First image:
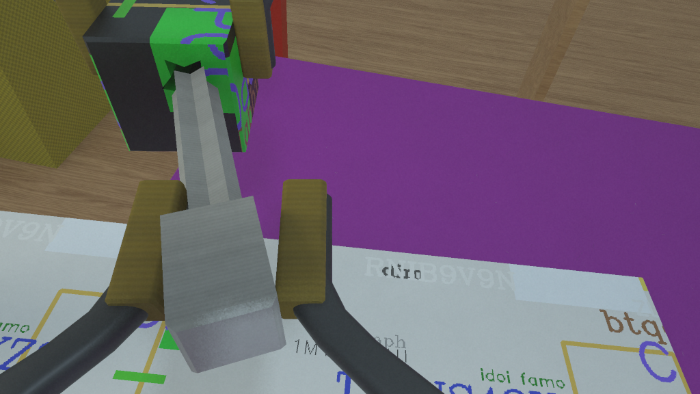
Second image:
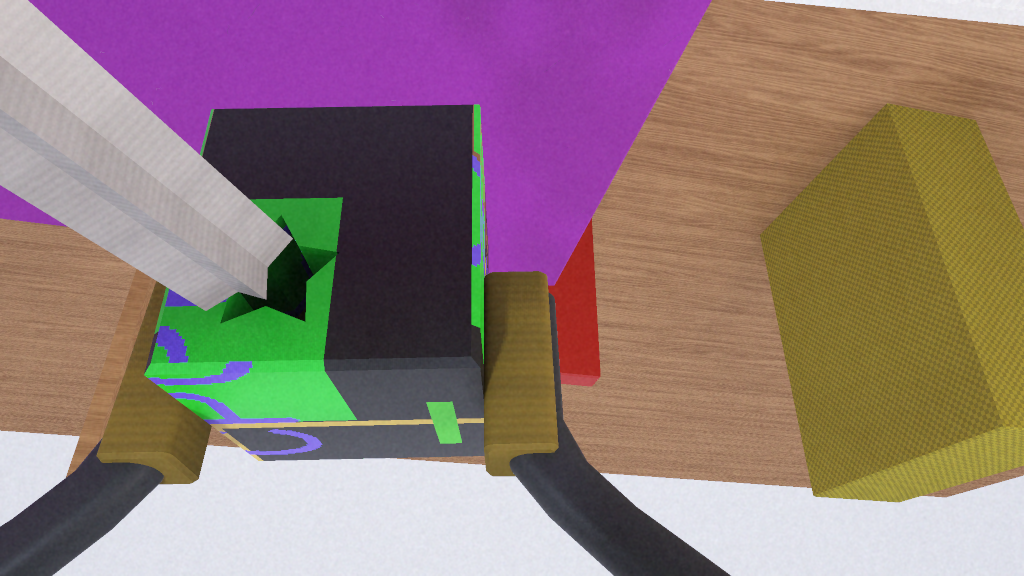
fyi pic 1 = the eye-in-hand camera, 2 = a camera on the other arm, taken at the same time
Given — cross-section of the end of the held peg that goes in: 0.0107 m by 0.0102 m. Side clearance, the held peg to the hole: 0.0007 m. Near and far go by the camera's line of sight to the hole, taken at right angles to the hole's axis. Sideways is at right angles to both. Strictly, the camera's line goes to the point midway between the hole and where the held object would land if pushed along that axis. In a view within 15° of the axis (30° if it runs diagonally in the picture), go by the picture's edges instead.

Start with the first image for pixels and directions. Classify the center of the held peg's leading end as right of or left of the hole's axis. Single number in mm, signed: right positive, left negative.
1.3
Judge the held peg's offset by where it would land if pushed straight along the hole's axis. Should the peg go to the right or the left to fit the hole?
It should go to the left.
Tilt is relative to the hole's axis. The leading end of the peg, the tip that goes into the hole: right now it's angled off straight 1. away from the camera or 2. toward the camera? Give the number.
1
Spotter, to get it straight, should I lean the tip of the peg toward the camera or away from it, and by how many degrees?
Toward the camera, 9°
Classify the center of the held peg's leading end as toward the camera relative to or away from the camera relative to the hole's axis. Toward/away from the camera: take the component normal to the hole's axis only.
toward
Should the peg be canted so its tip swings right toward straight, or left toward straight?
Right
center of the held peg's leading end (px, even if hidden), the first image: [193, 84]
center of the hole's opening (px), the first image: [187, 81]
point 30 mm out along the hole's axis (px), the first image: [154, 166]
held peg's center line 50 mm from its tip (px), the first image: [217, 243]
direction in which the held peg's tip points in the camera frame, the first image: [-0.31, -0.69, 0.66]
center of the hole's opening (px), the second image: [271, 272]
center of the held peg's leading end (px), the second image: [246, 266]
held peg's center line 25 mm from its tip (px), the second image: [14, 91]
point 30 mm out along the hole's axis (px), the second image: [118, 30]
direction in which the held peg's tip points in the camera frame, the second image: [0.28, 0.44, 0.85]
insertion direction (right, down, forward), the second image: [0.00, 0.48, 0.88]
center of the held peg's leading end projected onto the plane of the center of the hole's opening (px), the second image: [253, 276]
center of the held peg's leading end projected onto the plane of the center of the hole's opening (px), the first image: [194, 79]
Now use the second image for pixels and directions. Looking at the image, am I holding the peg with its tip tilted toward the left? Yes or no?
No
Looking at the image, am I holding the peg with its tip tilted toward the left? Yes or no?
No
